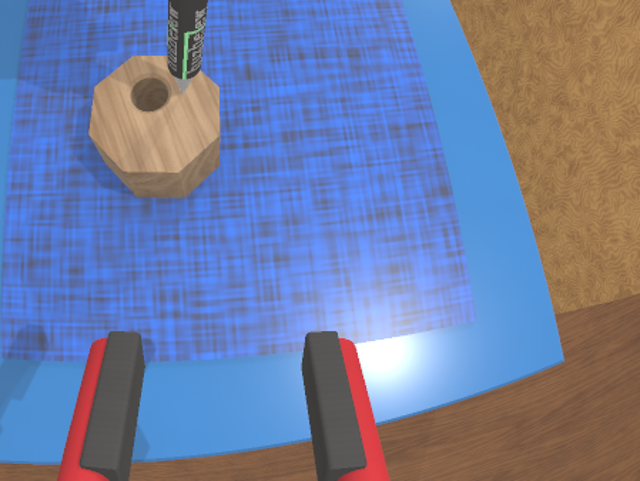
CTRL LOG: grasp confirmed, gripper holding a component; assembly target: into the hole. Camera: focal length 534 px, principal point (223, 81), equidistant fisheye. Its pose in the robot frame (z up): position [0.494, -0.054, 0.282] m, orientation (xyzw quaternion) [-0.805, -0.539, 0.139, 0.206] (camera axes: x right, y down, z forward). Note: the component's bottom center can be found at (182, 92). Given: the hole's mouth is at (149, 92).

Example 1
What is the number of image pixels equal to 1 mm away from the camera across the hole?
1.7
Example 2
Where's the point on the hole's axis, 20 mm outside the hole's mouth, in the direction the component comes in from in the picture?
(143, 73)
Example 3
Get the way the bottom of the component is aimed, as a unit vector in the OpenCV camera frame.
[-0.09, 0.48, 0.87]
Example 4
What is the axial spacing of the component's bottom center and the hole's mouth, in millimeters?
1.3
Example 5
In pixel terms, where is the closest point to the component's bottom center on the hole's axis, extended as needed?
(148, 91)
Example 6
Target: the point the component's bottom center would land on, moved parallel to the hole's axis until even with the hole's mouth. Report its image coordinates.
(182, 93)
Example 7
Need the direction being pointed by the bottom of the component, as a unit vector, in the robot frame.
[-0.03, -0.09, -1.00]
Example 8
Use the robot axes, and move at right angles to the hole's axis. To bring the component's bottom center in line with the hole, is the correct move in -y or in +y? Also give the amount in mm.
15.9 mm -y
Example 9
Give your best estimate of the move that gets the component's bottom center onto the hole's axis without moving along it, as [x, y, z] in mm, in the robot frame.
[-7.1, -15.9, 0.0]
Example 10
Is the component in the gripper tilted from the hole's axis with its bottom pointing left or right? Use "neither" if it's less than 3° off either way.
left
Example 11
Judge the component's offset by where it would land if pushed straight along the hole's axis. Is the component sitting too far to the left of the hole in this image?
No
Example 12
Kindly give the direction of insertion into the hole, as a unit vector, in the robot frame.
[0.00, 0.00, -1.00]
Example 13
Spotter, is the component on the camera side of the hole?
Yes
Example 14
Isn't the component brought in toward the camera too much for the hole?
Yes
